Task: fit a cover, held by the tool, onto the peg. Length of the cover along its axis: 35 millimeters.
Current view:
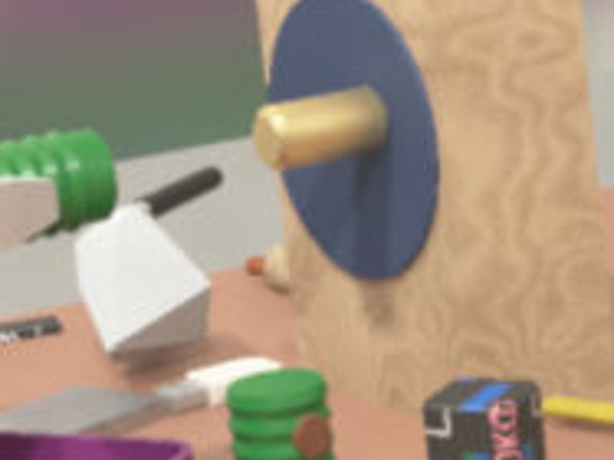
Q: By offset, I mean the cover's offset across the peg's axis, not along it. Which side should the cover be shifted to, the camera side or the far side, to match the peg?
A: The far side, 11 mm.
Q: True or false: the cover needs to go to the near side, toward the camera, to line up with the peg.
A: False
